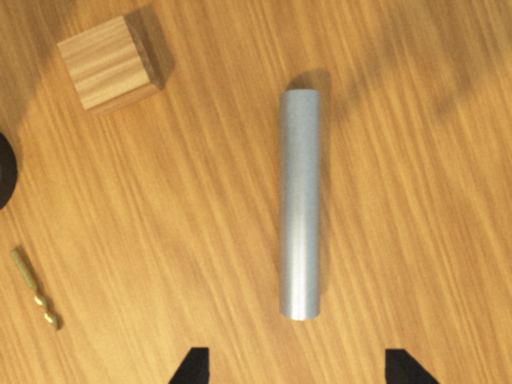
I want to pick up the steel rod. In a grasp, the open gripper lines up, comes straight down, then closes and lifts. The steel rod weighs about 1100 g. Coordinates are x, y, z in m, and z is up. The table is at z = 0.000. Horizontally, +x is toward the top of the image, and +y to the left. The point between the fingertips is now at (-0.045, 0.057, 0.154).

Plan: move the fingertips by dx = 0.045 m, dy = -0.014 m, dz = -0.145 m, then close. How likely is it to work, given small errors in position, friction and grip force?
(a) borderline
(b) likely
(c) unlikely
b

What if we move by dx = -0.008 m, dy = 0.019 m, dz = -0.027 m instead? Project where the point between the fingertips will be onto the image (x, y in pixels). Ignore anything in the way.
(248, 343)

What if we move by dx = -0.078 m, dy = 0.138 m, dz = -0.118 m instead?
(97, 368)

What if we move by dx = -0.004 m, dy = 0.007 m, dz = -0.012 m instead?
(274, 354)

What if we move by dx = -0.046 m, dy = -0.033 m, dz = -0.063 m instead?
(345, 379)
